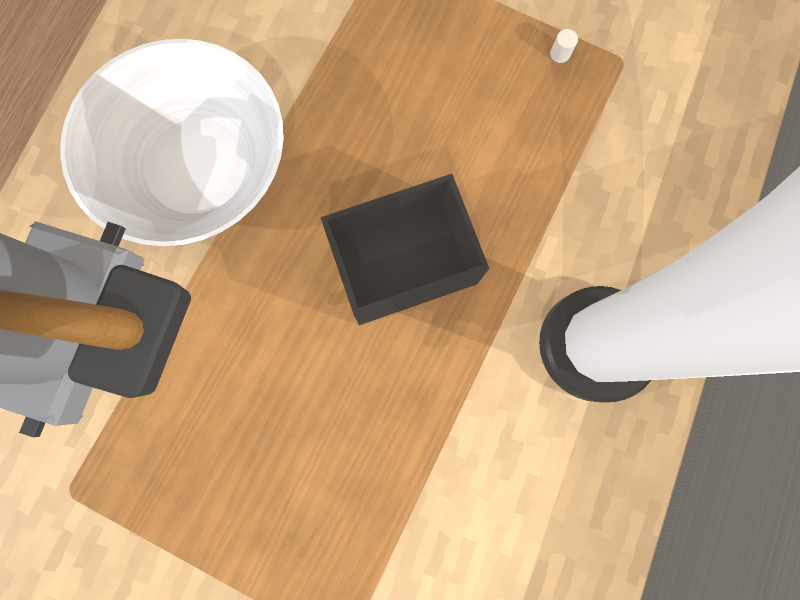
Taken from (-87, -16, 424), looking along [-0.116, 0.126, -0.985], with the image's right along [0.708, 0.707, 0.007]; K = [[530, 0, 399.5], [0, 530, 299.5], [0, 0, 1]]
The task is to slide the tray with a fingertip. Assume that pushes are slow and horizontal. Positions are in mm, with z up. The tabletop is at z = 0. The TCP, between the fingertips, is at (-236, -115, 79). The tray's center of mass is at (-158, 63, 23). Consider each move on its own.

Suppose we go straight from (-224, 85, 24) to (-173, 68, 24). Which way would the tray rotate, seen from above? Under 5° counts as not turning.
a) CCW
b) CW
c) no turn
c

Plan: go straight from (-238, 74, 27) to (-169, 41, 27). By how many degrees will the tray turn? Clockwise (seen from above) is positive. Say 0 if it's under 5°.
-31

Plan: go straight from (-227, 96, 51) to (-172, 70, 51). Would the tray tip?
No

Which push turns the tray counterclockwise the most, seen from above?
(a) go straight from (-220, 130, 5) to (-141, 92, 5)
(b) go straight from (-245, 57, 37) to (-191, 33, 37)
(b)

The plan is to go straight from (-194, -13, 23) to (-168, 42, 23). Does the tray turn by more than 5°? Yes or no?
No
